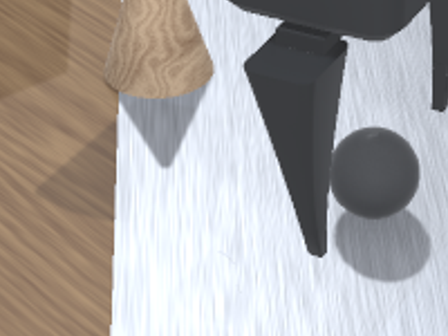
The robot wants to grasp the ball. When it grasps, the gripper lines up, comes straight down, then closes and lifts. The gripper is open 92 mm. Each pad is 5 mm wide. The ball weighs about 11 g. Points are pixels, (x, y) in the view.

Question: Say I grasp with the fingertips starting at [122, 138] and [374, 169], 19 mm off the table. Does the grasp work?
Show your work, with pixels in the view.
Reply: Way in: a finger hits the ball at [376, 137].
Answer: No.
